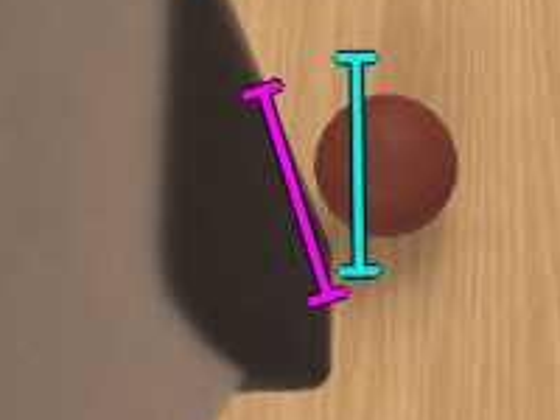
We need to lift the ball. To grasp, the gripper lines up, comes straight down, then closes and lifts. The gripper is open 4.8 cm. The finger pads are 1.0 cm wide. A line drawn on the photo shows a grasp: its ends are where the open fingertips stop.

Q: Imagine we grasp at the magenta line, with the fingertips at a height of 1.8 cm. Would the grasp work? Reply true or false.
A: false
